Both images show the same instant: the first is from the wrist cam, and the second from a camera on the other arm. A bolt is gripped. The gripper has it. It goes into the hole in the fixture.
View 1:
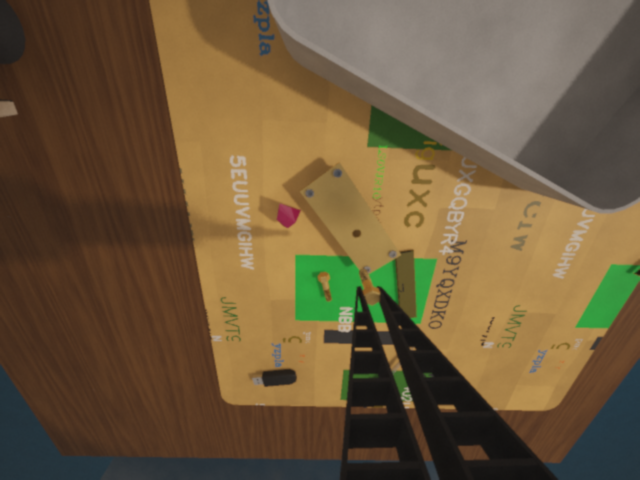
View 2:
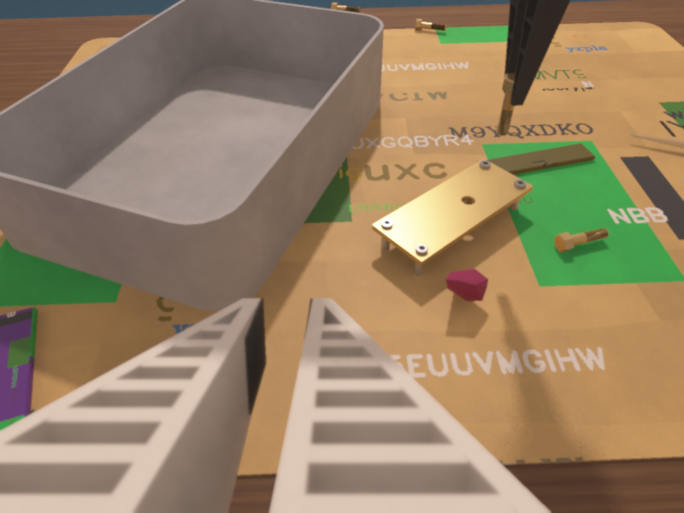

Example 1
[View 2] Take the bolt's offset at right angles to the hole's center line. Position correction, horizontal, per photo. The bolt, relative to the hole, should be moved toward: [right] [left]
Left

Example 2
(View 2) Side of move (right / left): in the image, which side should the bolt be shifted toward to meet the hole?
Left
